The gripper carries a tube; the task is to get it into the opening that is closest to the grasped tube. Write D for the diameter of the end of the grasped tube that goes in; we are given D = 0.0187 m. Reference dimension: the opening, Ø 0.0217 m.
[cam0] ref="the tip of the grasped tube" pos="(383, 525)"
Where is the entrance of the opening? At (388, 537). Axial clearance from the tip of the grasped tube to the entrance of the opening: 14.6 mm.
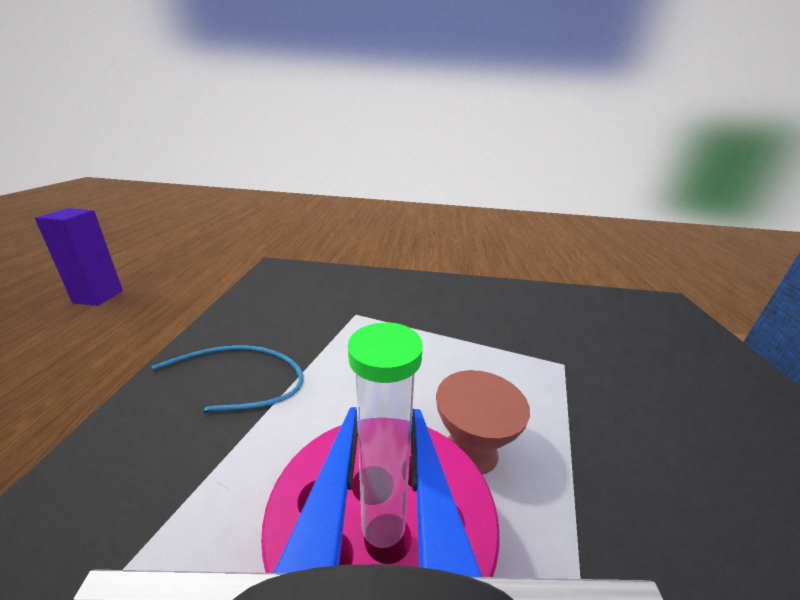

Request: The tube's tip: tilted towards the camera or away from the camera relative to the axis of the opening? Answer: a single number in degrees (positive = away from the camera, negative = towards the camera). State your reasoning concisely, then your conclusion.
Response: If it were straight, the tube would be seen about 29° from end-on
It's seen about 29° from end-on
Its back end leans 29 - 29 = 0°
Answer: 0
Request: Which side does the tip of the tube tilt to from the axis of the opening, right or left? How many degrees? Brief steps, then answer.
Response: Tip at (383, 525)
50 mm back along its center line: (384, 447)
If it were straight, that would be at (388, 446)
The difference has a component of 3.6 px left
At about 2.76 px/mm, that's 3.6 / 2.76 = 1.3 mm
Its back end leans asin(1.3 / 50) = 1° that way, so its tip points right
Answer: Right, 1 degree
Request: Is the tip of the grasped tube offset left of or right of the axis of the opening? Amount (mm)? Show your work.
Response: Tip at (383, 525), opening at (388, 537)
Gap along the axis ≈ 14.6 mm
Pushed straight in, it lands at (382, 543)
Its miss has a component of 5.1 px left
Scale that way ≈ 2.21 px/mm
Offset = 5.1 / 2.21 = 2.3 mm
Answer: Left, 2.3 mm
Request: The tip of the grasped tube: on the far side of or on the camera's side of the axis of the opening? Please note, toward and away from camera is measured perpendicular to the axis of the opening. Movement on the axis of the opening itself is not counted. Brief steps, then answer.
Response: Tip at (383, 525), opening at (388, 537)
Gap along the axis ≈ 14.6 mm
Pushed straight in, it lands at (382, 543)
Its miss has a component of 6.7 px towards the camera
Scale that way ≈ 2.36 px/mm
Offset = 6.7 / 2.36 = 2.8 mm
Answer: Camera's side
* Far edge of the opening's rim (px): (389, 513)
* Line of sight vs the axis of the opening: 28 degrees
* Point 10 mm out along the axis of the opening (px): (388, 525)
